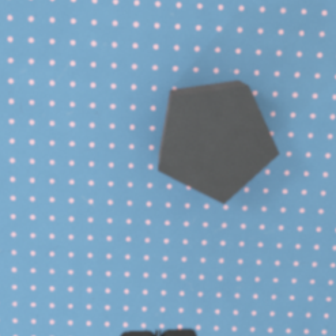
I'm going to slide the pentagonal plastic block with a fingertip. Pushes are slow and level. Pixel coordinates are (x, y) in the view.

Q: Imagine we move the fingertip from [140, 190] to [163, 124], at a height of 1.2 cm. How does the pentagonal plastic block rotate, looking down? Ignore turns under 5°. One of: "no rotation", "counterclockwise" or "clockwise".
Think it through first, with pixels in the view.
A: In the view, it goes mostly up.
The center of mass is at [213, 136].
The push's line passes left of the center of mass.
Pushing up, left of the center of mass, turns it clockwise.
Answer: clockwise
